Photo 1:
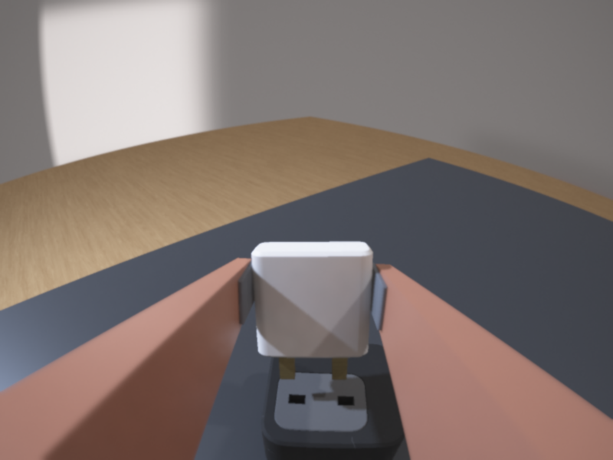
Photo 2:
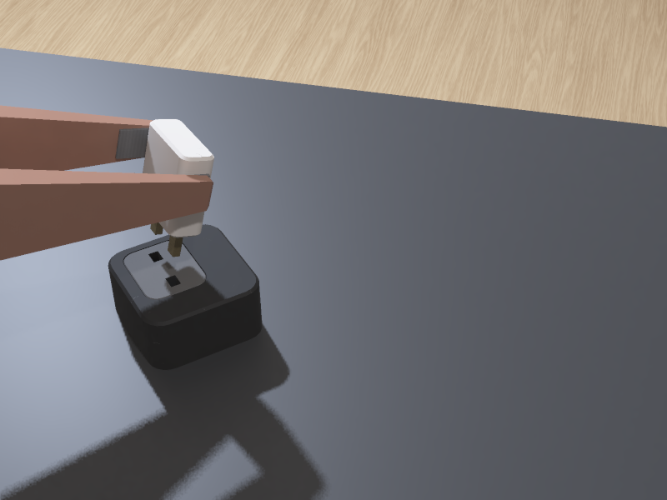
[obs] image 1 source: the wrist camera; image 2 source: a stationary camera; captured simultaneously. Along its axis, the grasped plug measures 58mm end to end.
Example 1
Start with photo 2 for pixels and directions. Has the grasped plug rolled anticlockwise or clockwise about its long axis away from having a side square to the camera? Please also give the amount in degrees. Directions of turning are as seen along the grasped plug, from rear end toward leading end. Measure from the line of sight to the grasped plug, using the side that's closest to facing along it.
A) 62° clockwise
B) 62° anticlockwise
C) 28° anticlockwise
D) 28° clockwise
C

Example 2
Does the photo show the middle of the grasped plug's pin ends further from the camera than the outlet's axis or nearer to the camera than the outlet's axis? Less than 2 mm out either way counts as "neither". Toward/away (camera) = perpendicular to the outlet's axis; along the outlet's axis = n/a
further

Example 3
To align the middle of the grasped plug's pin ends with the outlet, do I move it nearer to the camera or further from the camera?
nearer

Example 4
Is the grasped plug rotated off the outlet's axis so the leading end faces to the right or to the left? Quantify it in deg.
15° left

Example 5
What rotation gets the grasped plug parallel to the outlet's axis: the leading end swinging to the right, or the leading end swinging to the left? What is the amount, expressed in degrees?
15° right

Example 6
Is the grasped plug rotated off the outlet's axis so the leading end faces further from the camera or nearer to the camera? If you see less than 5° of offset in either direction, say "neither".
nearer
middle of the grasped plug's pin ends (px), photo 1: (313, 377)
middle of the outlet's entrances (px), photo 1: (321, 400)
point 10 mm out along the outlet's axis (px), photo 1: (322, 387)
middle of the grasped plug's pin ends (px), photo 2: (164, 242)
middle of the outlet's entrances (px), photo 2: (164, 268)
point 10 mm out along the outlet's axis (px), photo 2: (162, 253)
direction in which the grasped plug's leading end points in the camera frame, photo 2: [-0.21, 0.86, 0.47]
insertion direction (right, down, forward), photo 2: [0.02, 0.77, 0.63]
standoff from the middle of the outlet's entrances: 12.3 mm
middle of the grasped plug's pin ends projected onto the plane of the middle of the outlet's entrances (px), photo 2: (167, 261)
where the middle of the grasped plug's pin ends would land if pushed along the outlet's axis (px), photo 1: (312, 394)

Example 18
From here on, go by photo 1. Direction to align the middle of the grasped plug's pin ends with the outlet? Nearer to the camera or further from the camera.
nearer
